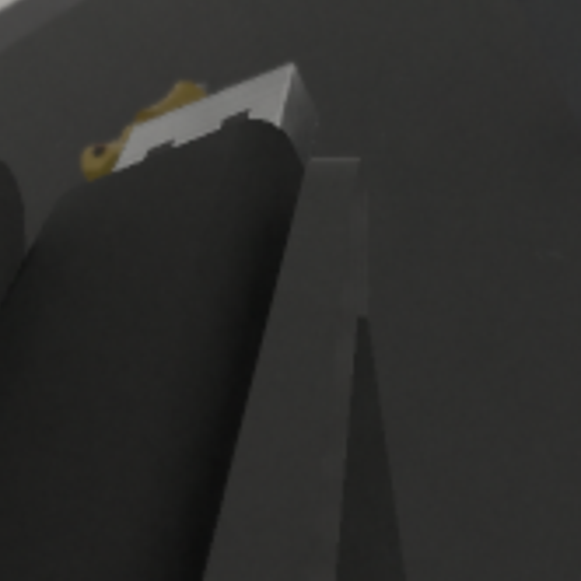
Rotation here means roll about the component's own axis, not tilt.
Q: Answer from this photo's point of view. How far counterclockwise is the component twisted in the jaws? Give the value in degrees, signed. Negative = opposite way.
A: 23
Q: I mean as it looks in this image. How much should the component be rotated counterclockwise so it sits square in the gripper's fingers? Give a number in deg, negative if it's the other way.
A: -23
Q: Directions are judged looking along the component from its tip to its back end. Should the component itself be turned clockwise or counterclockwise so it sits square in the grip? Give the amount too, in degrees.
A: 23° counterclockwise
